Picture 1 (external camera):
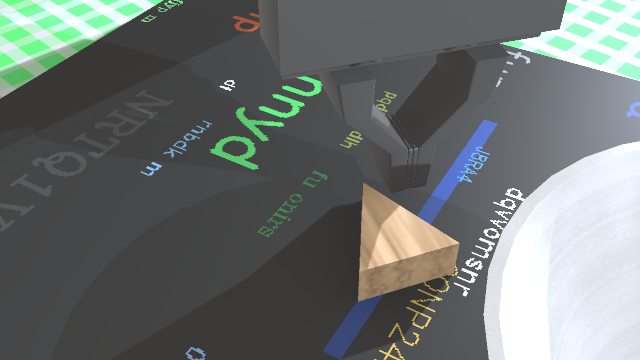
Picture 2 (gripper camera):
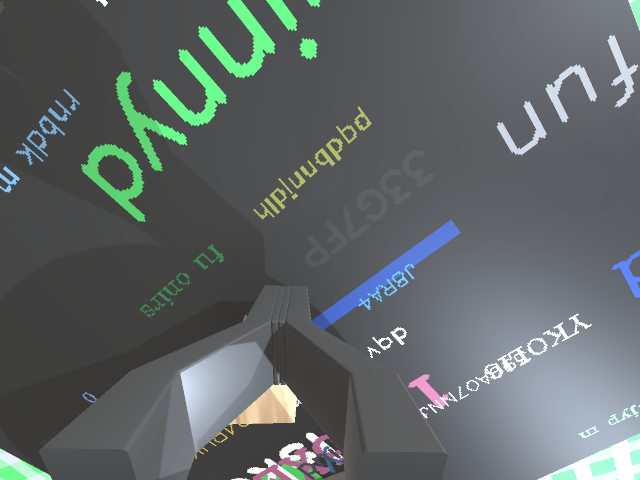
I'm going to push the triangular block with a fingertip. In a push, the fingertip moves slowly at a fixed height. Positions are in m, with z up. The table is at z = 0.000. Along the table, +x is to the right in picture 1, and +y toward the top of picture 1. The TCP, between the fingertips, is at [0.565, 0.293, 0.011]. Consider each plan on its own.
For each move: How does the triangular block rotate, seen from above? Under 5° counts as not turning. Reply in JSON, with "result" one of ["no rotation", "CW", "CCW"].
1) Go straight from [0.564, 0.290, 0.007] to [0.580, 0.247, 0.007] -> {"result": "CW"}
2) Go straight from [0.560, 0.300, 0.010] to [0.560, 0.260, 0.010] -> {"result": "CCW"}
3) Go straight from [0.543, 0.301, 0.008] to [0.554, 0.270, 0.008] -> {"result": "no rotation"}
